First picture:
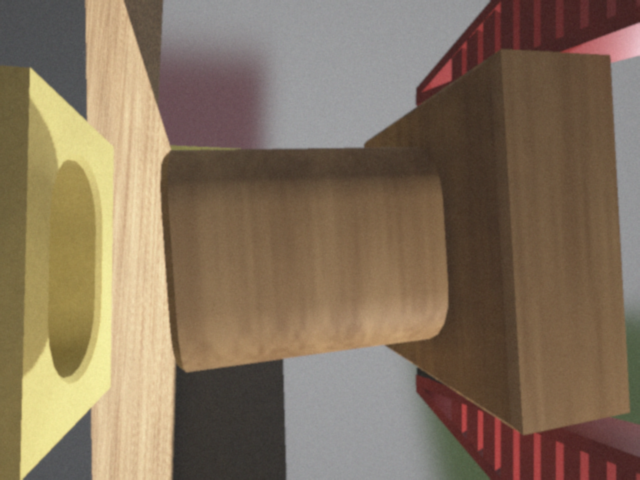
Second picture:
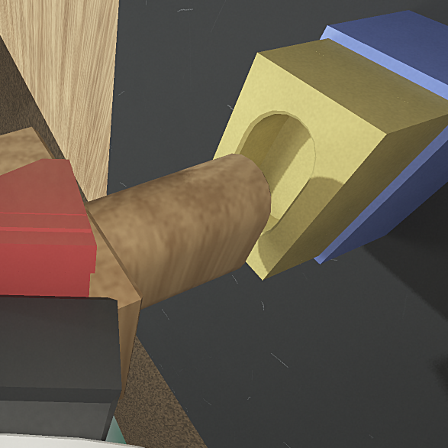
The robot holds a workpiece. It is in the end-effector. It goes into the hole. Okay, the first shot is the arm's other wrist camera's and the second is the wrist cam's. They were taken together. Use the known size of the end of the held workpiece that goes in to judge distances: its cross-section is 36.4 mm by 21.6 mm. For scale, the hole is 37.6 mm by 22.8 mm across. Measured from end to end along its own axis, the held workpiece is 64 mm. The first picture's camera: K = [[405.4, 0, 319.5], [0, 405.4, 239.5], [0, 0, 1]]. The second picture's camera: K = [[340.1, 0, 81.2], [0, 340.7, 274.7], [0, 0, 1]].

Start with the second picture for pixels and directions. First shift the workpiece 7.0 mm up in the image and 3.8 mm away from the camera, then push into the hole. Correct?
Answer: No. Swing the workpiece's tail end 4° toward the camera, pivoting on its tip. Turn it 3° clockwise, as seen from its tail end. Then make that move, and push it straight in.

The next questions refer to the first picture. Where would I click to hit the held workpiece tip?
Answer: (172, 261)

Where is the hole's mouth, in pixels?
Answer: (80, 266)

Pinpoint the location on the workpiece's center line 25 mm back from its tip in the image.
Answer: (318, 250)

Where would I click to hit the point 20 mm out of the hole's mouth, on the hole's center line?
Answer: (197, 265)

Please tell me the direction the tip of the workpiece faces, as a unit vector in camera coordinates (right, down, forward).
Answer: [-0.97, 0.07, -0.24]

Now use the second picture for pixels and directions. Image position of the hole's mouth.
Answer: (260, 180)

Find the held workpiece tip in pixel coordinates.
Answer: (232, 216)

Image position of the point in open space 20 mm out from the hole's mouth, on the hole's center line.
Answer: (205, 198)

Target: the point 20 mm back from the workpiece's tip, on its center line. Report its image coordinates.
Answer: (168, 240)

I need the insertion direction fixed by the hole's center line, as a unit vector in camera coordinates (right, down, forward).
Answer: [0.91, -0.33, 0.26]

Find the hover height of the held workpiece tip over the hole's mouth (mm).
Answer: 16.6

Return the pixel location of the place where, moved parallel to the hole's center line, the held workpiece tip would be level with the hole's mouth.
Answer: (277, 199)

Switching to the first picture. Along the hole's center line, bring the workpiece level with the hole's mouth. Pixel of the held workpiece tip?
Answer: (61, 262)

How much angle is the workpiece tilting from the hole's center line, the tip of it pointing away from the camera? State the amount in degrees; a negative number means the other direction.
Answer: -1
